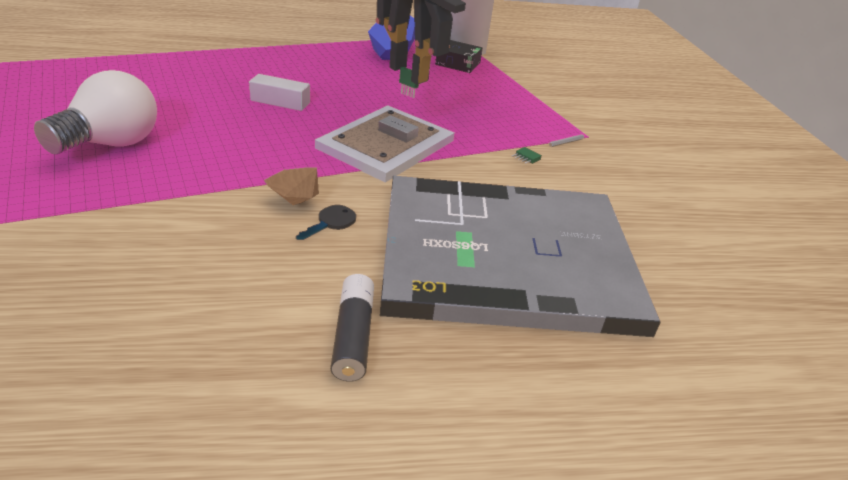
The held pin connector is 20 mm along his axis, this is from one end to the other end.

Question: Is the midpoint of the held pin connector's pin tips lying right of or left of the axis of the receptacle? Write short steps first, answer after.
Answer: Lower end at (407, 95), receptacle at (398, 123)
Gap along the axis ≈ 27.1 mm
Pushed straight in, it lands at (404, 126)
Its miss has a component of 6.3 px right
Scale that way ≈ 1.21 px/mm
Offset = 6.3 / 1.21 = 5.2 mm
So: right
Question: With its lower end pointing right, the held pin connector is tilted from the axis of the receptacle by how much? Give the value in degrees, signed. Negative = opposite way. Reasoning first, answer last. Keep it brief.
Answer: Lower end at (407, 95)
20 mm back along its center line: (410, 70)
If it were straight, that would be at (409, 71)
The difference has a component of 0.7 px right
At about 1.28 px/mm, that's 0.7 / 1.28 = 0.5 mm
Its upper end leans asin(0.5 / 20) = 1° that way, so its lower end points left
So: -1
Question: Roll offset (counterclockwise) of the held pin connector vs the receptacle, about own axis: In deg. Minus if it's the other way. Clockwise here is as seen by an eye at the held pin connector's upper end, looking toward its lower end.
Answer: -12
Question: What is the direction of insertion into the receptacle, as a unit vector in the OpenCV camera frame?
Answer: [-0.10, 0.80, 0.59]
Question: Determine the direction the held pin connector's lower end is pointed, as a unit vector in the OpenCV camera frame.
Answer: [-0.12, 0.89, 0.44]
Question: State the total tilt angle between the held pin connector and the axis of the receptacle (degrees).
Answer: 10
